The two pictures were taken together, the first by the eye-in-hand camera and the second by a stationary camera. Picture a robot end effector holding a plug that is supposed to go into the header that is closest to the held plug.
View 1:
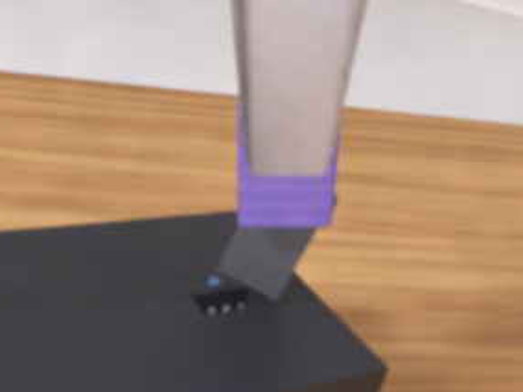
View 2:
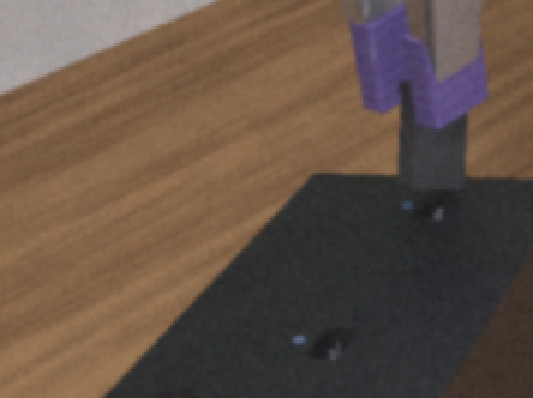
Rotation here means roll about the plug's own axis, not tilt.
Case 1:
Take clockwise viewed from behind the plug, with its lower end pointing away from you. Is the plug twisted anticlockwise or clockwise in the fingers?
Clockwise
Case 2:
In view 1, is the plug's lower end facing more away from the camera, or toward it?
Away
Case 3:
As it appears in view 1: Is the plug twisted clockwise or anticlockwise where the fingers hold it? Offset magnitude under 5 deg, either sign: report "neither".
Clockwise
